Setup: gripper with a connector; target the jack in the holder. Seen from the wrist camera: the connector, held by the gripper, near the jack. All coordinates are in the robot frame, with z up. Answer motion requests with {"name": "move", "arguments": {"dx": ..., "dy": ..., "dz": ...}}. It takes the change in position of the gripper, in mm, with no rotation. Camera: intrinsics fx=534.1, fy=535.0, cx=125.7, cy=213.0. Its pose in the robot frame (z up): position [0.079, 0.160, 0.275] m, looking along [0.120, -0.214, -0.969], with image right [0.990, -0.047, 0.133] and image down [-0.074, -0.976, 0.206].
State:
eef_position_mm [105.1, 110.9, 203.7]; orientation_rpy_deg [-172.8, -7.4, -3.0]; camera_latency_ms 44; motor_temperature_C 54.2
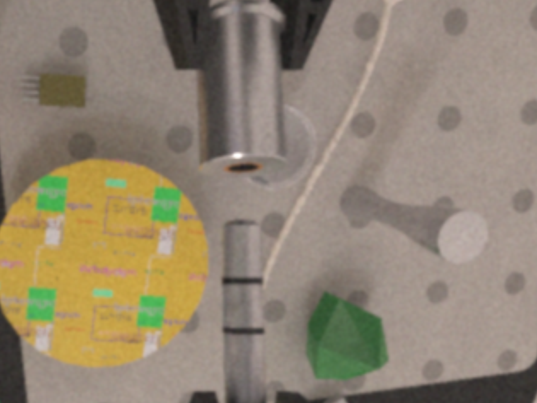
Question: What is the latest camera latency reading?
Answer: 44 ms
